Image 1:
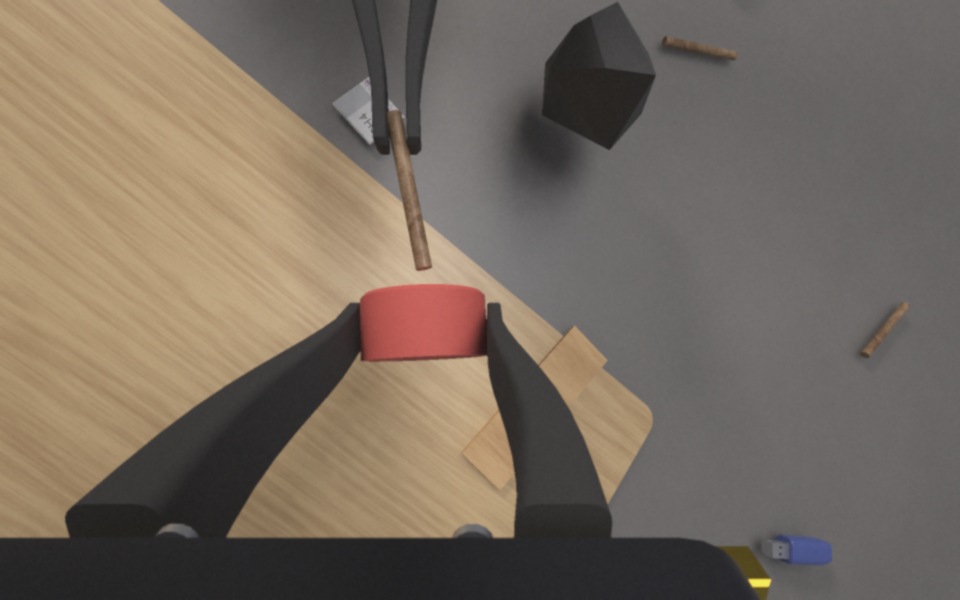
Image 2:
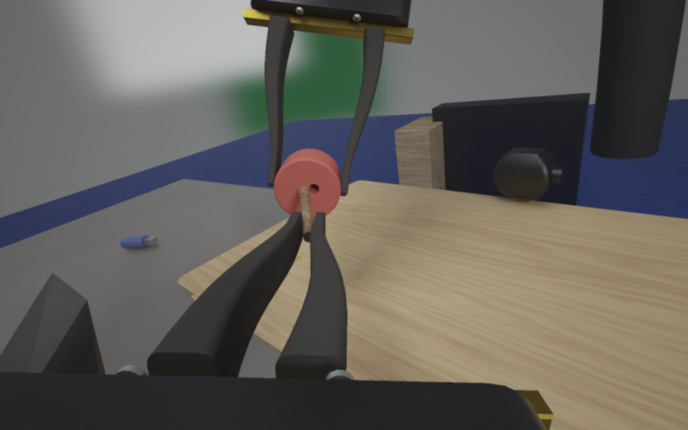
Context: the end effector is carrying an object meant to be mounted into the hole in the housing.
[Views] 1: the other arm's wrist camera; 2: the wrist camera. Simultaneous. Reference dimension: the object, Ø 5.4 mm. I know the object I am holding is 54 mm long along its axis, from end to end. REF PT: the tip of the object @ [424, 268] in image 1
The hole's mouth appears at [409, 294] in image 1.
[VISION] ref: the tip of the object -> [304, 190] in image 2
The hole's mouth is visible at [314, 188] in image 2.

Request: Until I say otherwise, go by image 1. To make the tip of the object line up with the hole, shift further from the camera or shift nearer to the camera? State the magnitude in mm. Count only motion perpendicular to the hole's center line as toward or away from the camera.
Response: further, 2 mm
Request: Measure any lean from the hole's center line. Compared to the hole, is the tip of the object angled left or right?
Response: Right.
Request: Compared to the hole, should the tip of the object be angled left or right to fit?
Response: Left.
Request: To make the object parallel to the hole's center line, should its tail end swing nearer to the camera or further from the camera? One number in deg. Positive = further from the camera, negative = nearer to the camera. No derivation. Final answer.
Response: 0
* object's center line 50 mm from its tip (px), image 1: [395, 124]
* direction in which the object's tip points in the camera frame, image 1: [0.21, 0.97, -0.13]
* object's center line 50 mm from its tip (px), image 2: [308, 232]
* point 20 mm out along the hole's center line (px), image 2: [310, 202]
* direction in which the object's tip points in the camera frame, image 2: [-0.14, -0.43, 0.89]
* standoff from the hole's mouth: 8 mm
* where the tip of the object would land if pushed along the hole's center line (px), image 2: [305, 185]
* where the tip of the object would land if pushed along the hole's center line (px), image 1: [424, 293]
